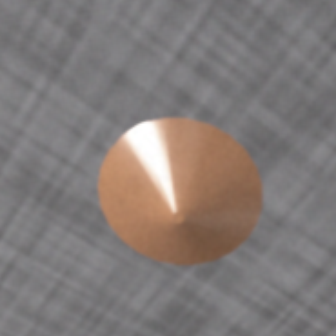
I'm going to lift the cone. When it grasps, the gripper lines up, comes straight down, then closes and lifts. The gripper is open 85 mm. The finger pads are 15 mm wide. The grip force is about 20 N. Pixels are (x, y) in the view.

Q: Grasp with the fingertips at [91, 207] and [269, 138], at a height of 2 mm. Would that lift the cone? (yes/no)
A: no
